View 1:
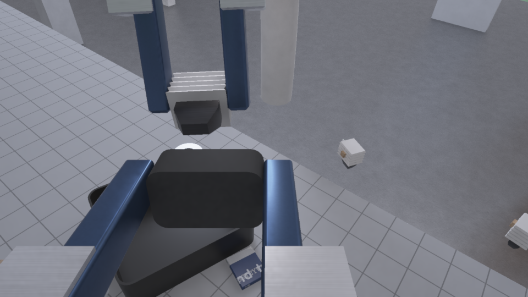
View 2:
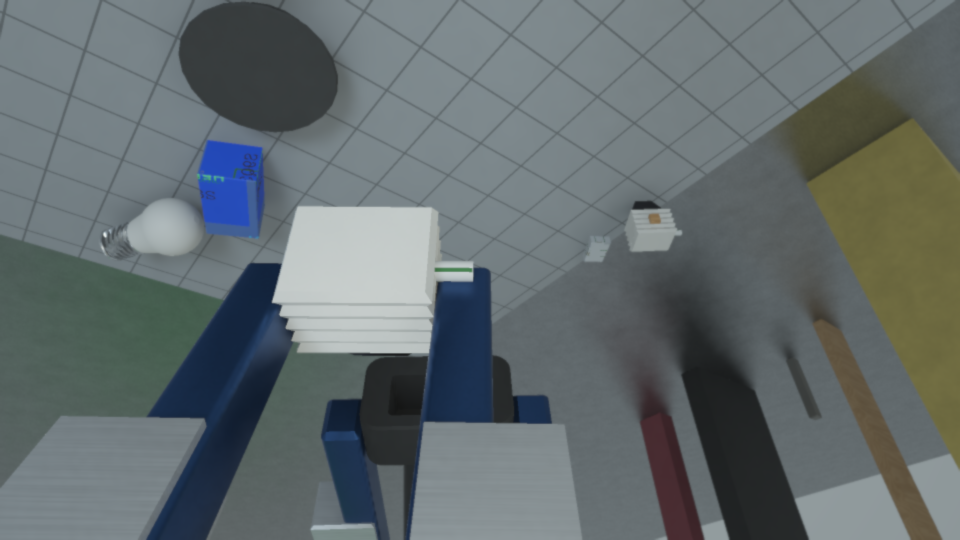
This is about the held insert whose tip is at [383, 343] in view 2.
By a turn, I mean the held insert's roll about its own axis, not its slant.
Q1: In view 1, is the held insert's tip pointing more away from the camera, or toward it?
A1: Toward
